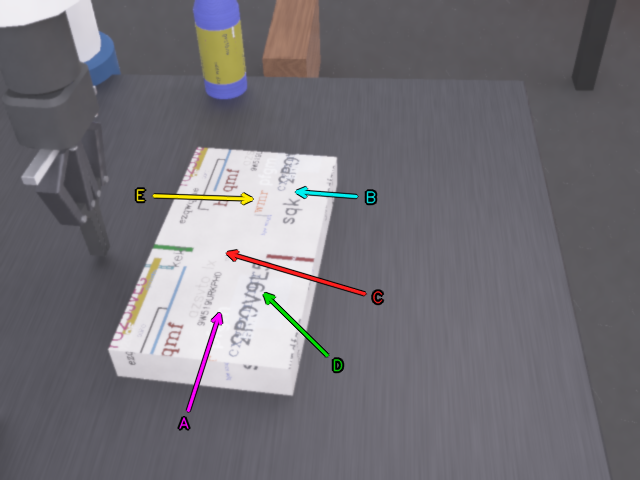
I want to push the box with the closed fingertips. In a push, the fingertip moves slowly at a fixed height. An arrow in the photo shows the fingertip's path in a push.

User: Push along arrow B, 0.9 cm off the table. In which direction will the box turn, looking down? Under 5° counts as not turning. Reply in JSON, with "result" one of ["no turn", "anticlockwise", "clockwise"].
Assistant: {"result": "anticlockwise"}
